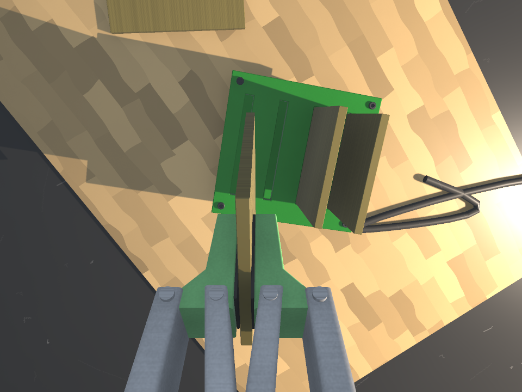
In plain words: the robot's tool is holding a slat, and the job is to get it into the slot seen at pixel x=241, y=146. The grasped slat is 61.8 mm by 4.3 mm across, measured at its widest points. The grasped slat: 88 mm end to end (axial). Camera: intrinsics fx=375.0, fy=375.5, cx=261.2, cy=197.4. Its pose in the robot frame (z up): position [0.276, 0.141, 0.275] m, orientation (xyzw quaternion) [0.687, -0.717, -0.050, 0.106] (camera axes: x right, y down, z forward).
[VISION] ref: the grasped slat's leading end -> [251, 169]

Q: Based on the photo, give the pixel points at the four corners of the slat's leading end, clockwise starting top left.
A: [246, 112], [254, 112], [255, 218], [248, 218]

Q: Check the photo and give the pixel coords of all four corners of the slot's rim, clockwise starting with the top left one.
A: [245, 93], [254, 95], [238, 195], [229, 194]

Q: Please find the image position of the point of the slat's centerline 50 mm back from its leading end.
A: [248, 218]

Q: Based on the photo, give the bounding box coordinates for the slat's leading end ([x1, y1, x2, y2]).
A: [246, 112, 255, 218]

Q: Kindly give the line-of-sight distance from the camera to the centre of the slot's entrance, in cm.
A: 23.5 cm

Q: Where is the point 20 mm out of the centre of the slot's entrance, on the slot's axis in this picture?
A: [242, 149]

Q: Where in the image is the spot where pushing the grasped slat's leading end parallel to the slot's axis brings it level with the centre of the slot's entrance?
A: [248, 161]

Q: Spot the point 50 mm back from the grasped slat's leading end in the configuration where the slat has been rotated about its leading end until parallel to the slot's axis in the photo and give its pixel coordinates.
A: [258, 187]

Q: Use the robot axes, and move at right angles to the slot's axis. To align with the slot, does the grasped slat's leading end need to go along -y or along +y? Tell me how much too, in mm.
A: +y, 3.6 mm

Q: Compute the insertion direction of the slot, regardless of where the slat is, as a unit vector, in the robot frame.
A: [0.00, 0.00, -1.00]

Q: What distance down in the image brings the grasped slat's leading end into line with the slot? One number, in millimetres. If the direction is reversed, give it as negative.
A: -9.2

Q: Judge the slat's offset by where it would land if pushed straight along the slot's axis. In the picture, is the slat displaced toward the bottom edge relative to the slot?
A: Yes

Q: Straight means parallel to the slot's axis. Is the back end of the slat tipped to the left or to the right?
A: left

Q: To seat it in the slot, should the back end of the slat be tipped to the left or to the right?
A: right

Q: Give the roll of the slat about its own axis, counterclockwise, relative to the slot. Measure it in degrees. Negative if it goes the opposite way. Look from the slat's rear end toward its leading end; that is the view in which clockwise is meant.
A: 10

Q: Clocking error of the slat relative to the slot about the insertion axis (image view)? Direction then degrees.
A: CCW 10 deg

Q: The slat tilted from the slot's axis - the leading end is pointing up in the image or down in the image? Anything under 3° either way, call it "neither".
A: Up

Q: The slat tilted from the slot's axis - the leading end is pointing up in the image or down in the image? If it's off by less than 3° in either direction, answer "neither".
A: Up

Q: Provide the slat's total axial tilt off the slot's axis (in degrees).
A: 17°
